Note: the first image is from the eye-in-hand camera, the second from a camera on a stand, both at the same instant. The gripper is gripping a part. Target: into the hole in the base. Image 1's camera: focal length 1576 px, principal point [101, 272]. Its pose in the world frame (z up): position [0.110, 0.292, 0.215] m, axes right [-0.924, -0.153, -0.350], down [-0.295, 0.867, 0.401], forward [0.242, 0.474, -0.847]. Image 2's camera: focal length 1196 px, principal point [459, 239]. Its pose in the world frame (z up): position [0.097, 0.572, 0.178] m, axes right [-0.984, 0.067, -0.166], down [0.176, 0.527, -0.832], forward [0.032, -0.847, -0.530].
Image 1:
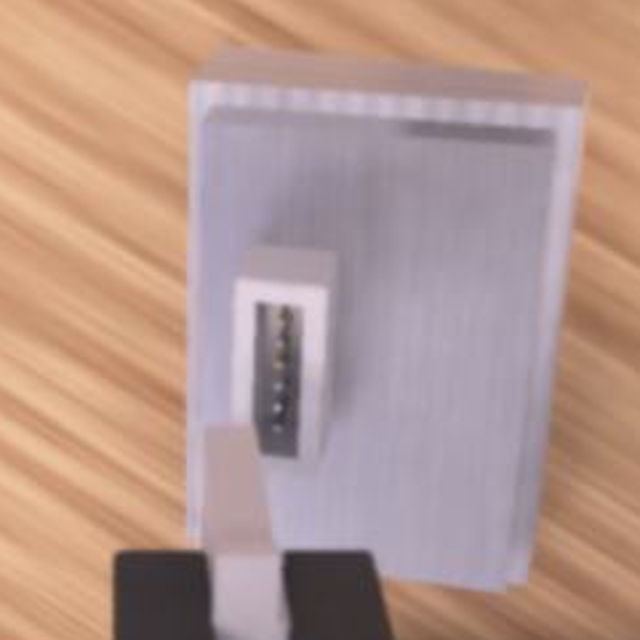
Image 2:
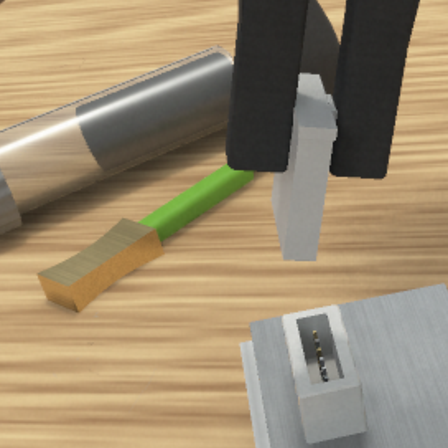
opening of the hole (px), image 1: [276, 382]
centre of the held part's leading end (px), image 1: [225, 506]
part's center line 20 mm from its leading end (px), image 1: [240, 622]
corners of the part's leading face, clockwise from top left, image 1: [203, 424], [254, 424], [246, 585], [197, 585]
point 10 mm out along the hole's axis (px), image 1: [263, 422]
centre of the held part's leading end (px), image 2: [292, 230]
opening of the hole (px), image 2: [319, 347]
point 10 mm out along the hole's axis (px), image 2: [311, 302]
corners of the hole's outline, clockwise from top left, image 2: [295, 319], [326, 312], [344, 377], [311, 384]
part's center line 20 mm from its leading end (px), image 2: [306, 125]
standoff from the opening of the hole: 0.0263 m
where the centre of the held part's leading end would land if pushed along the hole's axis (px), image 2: [313, 353]
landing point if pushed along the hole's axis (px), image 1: [266, 391]
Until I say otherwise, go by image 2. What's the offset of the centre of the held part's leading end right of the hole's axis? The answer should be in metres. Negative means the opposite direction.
-0.0012
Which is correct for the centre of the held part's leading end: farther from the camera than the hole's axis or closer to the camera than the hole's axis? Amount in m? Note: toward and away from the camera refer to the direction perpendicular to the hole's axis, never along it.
closer, 0.0016 m
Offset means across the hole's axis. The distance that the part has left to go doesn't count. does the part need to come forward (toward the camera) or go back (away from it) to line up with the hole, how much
back, 1.6 mm
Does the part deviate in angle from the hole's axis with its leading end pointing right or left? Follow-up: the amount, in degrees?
left, 15°
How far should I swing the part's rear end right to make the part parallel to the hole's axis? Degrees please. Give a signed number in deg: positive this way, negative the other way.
-15
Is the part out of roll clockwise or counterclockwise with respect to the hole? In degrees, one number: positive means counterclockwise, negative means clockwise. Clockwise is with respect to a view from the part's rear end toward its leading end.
-1
